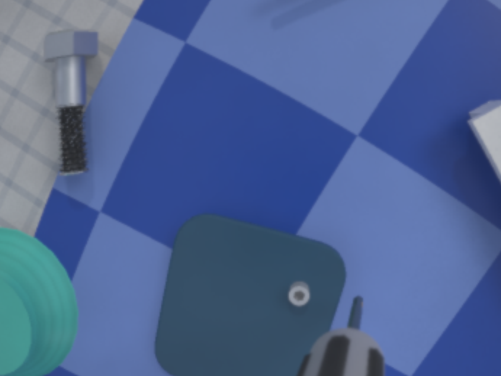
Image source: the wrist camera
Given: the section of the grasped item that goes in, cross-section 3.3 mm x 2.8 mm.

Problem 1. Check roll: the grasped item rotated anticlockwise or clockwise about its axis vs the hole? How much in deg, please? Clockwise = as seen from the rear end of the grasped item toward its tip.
Can't tell exactly from this view: somewhere between 8° anticlockwise and 42° anticlockwise. I'd look again from closer, or from another side.
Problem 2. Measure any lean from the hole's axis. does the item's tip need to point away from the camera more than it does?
no
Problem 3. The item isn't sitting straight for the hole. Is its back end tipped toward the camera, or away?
Toward
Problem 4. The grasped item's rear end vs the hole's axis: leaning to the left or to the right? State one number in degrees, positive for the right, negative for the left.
-7
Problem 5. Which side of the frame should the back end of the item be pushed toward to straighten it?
Right
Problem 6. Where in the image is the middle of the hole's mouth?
(299, 295)
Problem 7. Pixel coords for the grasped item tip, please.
(358, 300)
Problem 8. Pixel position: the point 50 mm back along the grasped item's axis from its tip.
(347, 361)
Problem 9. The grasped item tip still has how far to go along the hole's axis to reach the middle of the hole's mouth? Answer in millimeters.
6.9 mm
